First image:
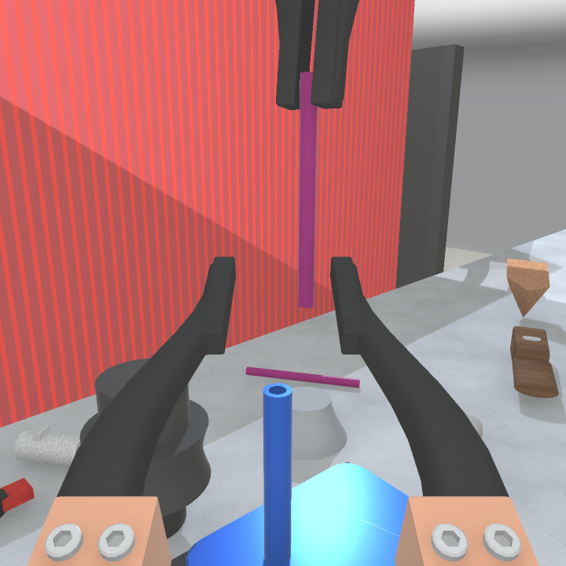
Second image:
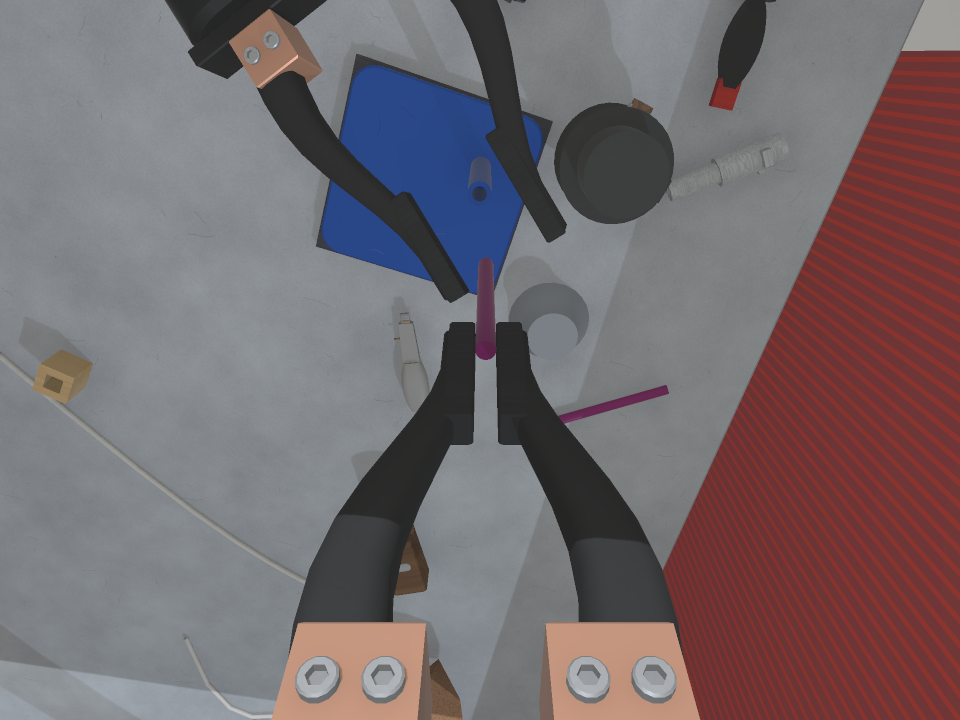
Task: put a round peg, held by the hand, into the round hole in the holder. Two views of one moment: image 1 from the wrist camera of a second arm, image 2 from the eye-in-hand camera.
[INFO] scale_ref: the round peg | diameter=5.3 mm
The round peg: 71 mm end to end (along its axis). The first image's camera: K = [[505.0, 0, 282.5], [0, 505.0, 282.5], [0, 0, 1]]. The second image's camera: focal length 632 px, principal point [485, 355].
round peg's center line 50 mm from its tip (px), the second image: [485, 318]
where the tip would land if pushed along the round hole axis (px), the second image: [485, 248]
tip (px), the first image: [305, 305]
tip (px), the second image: [485, 264]
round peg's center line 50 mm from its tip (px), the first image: [308, 149]
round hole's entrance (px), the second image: [479, 193]

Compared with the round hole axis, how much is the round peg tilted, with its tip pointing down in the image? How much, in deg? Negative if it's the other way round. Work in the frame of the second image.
0.1
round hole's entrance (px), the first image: [277, 390]
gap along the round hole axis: 21 mm

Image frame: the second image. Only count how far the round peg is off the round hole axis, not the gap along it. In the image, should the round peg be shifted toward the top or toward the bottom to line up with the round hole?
Toward the top

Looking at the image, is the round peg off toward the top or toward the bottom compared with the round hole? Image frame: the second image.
It's off toward the bottom of the image.
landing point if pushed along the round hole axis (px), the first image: [304, 364]
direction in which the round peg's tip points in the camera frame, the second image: [0.00, -0.43, 0.90]
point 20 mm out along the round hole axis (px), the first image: [277, 329]
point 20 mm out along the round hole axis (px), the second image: [479, 205]

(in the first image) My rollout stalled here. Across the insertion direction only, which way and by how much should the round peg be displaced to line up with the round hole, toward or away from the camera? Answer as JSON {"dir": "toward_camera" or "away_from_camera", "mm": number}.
{"dir": "toward_camera", "mm": 19}

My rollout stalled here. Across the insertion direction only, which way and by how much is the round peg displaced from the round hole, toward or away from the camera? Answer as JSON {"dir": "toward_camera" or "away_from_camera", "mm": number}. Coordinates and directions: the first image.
{"dir": "away_from_camera", "mm": 19}
